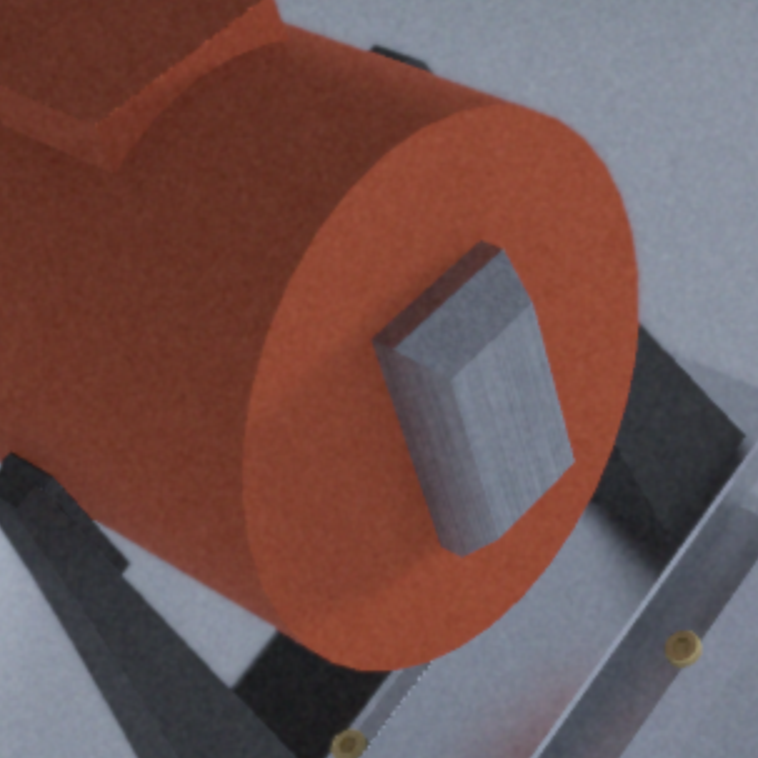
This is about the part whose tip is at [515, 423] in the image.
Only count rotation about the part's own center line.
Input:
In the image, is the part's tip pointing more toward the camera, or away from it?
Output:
Toward
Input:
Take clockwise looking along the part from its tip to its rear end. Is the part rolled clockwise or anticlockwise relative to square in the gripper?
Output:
Clockwise
